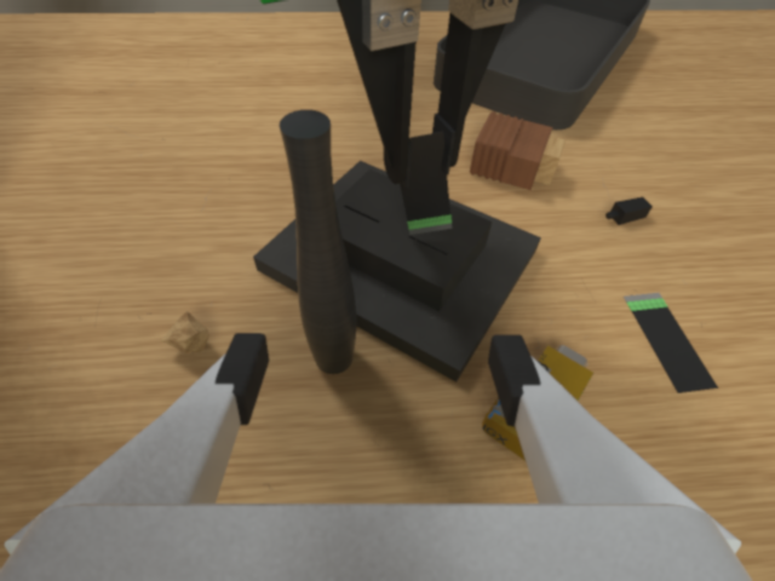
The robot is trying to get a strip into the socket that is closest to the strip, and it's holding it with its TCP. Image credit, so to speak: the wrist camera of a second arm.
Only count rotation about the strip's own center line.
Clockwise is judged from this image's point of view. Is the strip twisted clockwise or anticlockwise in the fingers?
Clockwise

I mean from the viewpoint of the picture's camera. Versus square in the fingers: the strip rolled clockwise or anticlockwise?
Clockwise

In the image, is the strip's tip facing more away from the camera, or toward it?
Away

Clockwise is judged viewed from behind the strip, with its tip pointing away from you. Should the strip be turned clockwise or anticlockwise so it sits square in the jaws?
Anticlockwise
